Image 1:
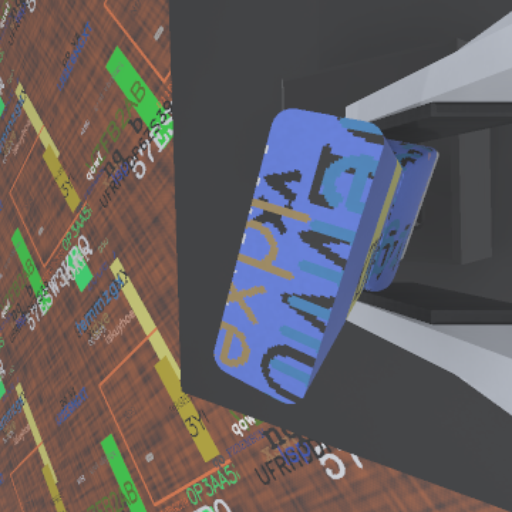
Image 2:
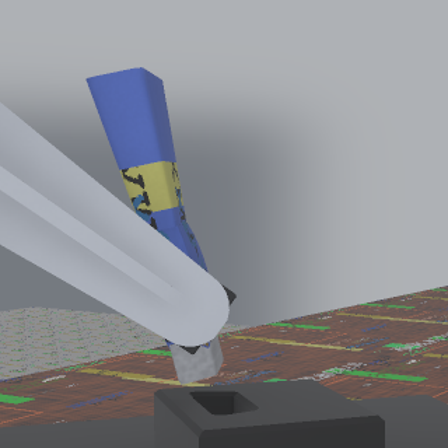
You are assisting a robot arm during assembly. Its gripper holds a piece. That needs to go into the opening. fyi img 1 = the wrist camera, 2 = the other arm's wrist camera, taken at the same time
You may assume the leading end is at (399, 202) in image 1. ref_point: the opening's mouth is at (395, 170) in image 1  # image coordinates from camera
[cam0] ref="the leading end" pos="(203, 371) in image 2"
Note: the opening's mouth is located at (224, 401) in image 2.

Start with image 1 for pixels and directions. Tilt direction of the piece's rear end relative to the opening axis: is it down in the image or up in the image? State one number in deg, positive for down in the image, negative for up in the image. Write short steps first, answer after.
Leading end at (399, 202)
50 mm back along its center line: (329, 239)
If it were straight, that would be at (254, 211)
The difference has a component of 25.3 px down in the image
At about 6.84 px/mm, that's 25.3 / 6.84 = 3.7 mm
Its rear end leans asin(3.7 / 50) = 4° that way, so its leading end points up in the image
Answer: 4
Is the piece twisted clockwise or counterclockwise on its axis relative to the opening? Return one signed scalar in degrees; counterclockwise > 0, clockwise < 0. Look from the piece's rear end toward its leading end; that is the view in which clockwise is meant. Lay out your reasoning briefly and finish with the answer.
Across its leading end, its midline runs from (379, 196) to (420, 207)
Matched to the opening, that would run from (378, 202) to (421, 201)
So it's rolled about 19° clockwise
Answer: -19
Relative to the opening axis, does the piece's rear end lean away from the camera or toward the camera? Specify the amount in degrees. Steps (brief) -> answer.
Leading end at (399, 202)
50 mm back along its center line: (329, 239)
If it were straight, that would be at (254, 211)
The difference has a component of 69.4 px toward the camera
At about 6.24 px/mm, that's 69.4 / 6.24 = 11.1 mm
Its rear end leans asin(11.1 / 50) = 13° that way, so its leading end points away from the camera
Answer: 13° toward
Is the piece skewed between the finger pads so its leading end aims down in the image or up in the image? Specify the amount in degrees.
7° up
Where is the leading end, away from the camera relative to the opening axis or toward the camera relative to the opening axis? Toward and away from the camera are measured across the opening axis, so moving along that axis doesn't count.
toward
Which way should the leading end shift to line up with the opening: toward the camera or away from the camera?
away
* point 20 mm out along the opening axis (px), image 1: (350, 169)
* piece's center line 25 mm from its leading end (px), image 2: (175, 264)
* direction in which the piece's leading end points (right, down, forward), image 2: [0.21, 0.96, 0.17]
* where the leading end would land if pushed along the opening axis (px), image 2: (203, 396)
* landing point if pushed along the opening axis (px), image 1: (411, 201)
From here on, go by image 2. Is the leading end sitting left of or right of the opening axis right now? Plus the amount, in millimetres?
4.5 mm left
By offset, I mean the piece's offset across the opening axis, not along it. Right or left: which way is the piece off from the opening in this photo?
It's off to the left.
